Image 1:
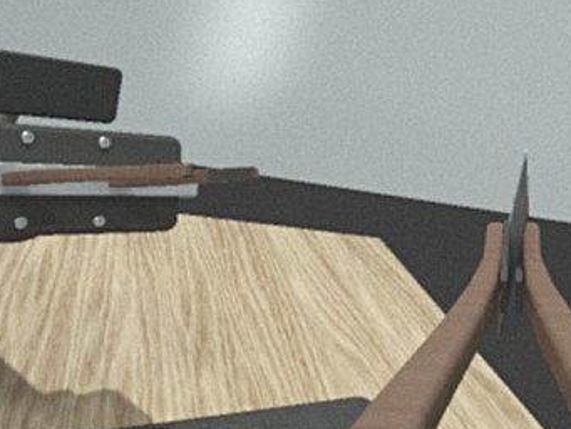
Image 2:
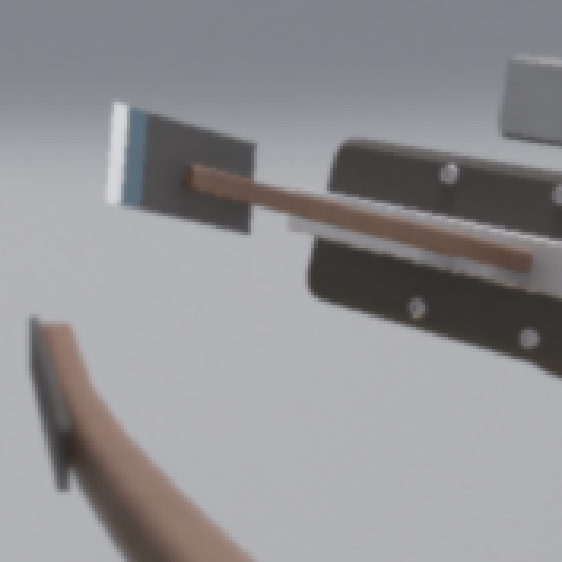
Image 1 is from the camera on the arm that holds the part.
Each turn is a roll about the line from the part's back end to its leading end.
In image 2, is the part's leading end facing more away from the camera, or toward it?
toward
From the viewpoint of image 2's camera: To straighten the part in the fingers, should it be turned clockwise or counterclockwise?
clockwise
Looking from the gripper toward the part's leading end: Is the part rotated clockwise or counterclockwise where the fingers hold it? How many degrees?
12° clockwise
